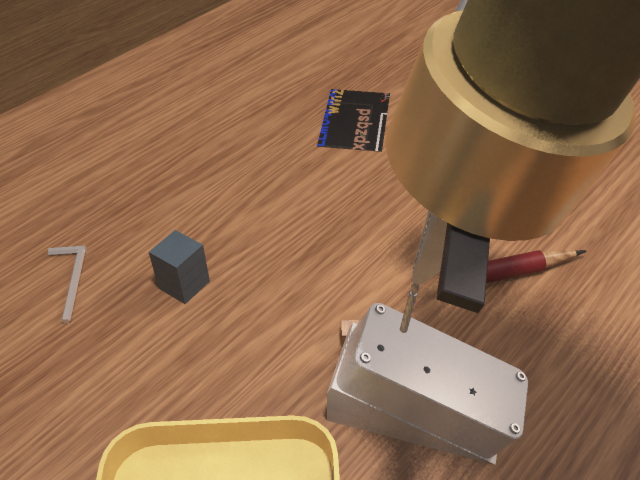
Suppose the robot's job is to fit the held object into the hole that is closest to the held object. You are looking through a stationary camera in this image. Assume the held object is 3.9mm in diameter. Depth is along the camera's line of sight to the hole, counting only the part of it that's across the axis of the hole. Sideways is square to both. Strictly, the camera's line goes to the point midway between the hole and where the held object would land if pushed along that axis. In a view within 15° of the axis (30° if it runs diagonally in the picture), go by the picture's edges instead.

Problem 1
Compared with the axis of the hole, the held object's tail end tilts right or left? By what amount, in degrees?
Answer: 15° left
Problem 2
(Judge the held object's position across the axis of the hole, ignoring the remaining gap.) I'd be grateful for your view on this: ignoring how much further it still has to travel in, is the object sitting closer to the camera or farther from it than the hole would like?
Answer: closer
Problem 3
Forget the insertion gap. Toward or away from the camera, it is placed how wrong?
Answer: Too much toward the camera
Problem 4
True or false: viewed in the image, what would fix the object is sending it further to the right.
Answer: False
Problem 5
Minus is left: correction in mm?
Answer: -3.1 mm
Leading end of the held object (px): (403, 330)
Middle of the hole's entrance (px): (380, 347)
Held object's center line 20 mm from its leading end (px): (410, 305)
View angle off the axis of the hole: 38°
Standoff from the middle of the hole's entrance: 25.0 mm
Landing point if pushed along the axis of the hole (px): (383, 354)
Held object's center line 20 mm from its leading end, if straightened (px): (421, 309)
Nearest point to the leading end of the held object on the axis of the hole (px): (400, 323)
